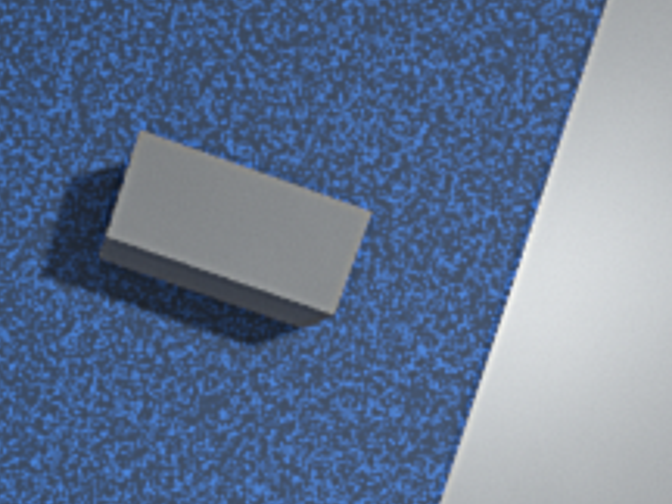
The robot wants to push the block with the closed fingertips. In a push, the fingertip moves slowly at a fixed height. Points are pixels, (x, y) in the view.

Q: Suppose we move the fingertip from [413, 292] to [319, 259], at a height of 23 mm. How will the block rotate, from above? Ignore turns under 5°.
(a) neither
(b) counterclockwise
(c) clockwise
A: a
